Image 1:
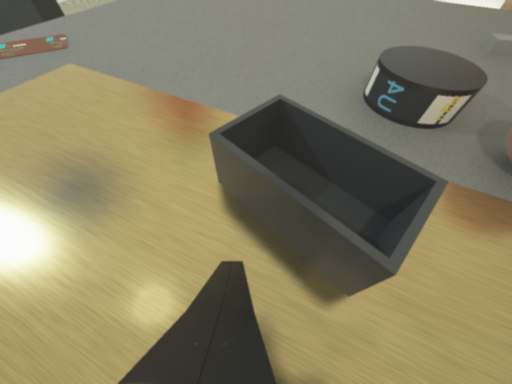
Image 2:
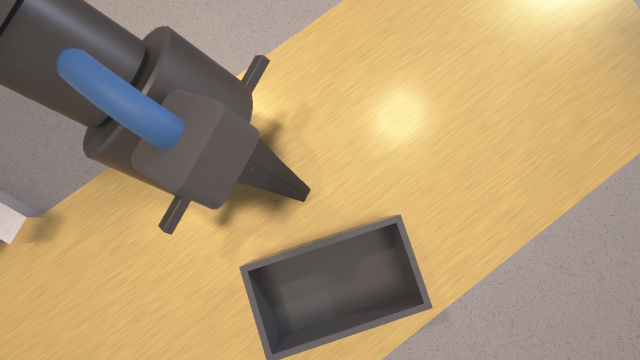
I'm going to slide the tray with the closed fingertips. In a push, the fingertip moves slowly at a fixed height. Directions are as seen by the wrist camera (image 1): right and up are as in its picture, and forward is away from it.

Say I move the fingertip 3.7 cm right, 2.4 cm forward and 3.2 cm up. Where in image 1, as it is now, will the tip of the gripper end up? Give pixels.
(296, 200)

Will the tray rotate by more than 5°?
No
